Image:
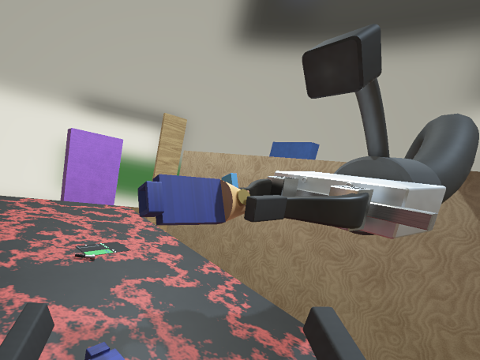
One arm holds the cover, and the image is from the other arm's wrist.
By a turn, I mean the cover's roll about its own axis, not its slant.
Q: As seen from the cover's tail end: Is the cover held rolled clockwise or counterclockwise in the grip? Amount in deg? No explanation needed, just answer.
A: clockwise, 26 degrees
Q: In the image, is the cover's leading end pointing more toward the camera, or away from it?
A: toward
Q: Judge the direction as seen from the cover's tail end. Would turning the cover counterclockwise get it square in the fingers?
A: yes
